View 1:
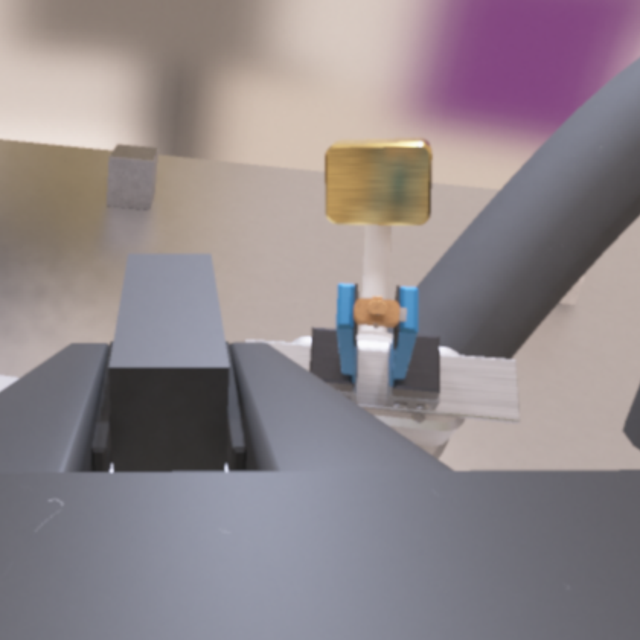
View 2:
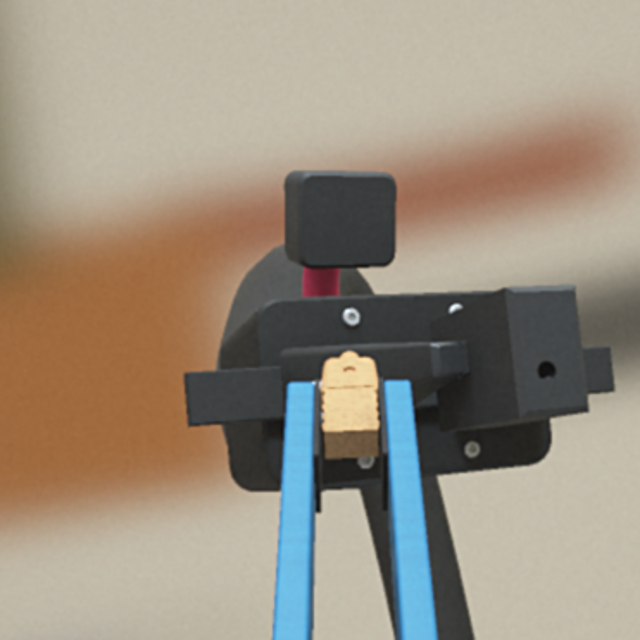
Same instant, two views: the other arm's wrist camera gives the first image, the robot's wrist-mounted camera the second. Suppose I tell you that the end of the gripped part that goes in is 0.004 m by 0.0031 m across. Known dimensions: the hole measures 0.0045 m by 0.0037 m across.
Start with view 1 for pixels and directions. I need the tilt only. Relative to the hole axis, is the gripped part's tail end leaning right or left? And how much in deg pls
6 deg right

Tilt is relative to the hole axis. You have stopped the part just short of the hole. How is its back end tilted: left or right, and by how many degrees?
Right, 6°

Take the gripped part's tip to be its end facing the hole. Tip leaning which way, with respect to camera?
Toward the camera.

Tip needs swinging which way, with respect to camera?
Away from the camera.
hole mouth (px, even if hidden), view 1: [176, 331]
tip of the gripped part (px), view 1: [377, 309]
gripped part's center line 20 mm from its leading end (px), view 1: [376, 313]
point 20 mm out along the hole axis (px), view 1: [175, 292]
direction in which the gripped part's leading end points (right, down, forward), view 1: [-0.27, -0.18, -0.95]
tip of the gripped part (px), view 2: [349, 360]
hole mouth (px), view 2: [547, 371]
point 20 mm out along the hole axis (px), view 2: [596, 358]
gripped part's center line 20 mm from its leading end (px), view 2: [350, 403]
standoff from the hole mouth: 1.6 mm
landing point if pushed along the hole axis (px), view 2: [347, 361]
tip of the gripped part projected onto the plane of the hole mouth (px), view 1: [379, 312]

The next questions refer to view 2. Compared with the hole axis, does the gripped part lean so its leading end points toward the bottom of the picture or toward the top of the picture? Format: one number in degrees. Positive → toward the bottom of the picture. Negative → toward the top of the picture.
-23

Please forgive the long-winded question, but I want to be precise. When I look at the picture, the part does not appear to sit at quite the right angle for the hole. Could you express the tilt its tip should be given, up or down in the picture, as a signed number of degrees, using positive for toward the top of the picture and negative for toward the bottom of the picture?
-23°
